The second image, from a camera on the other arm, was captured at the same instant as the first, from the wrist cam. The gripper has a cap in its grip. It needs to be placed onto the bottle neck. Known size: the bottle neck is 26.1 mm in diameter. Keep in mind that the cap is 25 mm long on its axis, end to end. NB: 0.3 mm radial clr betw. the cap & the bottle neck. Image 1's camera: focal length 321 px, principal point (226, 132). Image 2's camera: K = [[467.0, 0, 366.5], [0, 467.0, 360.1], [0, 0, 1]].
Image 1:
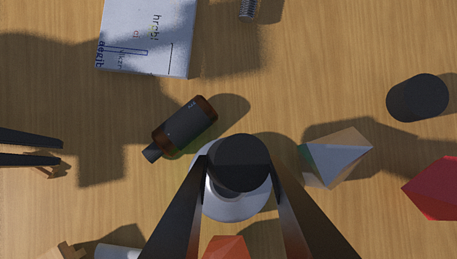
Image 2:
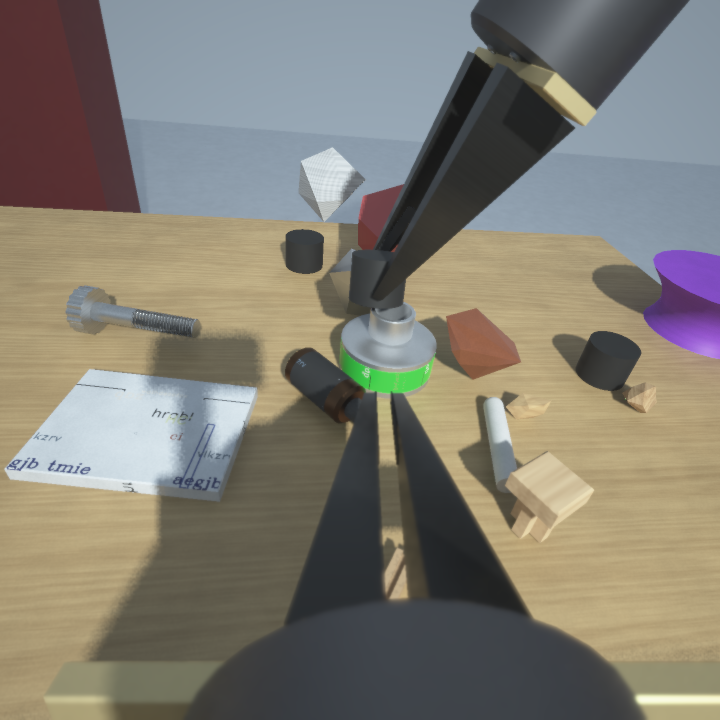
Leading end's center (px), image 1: (230, 162)
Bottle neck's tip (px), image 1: (230, 180)
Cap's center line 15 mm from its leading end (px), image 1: (237, 162)
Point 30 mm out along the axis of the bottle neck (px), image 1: (230, 183)
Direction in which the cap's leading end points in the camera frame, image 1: [-0.25, 0.09, 0.96]
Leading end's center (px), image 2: (375, 300)
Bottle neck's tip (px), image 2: (393, 310)
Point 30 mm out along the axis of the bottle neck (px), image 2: (401, 262)
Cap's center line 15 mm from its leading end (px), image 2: (378, 274)
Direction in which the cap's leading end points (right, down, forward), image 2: [-0.09, 0.91, 0.39]
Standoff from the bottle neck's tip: 0.56 cm
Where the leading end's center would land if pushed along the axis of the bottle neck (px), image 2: (374, 309)
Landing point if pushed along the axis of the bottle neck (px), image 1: (230, 162)

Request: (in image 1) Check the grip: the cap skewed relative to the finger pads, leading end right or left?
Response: Left

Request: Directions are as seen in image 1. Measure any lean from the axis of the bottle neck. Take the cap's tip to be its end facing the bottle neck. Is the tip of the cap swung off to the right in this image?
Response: No.

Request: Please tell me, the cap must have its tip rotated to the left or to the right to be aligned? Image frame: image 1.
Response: To the right.

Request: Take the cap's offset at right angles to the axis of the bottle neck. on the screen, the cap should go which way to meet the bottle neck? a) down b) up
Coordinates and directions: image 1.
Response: a

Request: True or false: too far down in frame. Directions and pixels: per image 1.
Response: False
